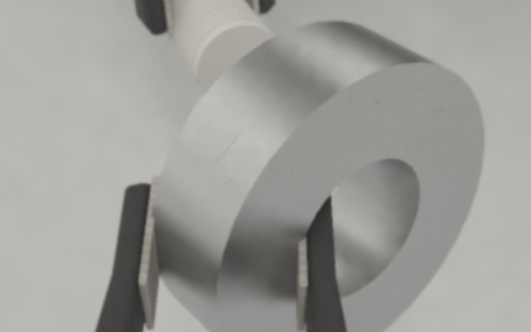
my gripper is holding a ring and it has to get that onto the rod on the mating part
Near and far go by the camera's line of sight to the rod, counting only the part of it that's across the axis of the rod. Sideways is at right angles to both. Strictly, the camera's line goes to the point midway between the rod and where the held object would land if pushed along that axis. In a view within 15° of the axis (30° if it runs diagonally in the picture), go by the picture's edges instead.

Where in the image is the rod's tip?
(239, 66)

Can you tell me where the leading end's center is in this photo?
(291, 180)

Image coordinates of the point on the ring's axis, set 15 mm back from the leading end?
(353, 225)

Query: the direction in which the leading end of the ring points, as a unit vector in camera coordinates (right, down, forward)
[-0.61, -0.50, 0.62]

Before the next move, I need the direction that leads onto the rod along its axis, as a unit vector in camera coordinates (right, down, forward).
[-0.36, -0.62, 0.70]

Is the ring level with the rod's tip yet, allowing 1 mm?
No

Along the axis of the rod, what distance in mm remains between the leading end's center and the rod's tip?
34.4 mm

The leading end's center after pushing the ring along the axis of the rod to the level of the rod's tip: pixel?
(221, 76)

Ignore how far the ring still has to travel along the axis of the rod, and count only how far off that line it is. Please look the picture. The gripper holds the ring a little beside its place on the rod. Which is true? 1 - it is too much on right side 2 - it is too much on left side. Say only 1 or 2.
2

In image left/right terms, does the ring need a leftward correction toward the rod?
No

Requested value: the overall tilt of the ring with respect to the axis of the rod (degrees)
17 deg
